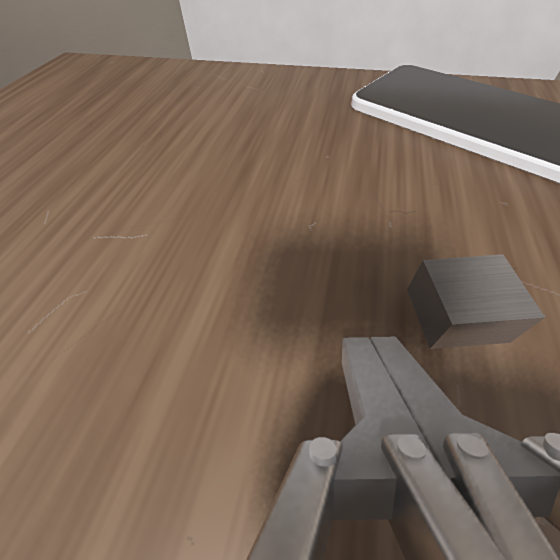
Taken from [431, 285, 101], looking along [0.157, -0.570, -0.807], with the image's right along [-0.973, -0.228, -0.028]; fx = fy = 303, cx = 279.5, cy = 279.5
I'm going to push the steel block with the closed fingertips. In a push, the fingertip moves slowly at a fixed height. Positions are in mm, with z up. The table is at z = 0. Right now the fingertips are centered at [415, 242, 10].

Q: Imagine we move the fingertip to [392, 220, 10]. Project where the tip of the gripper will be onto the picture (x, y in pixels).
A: [441, 307]

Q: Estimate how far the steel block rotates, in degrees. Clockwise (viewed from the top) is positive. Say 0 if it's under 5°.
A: 0
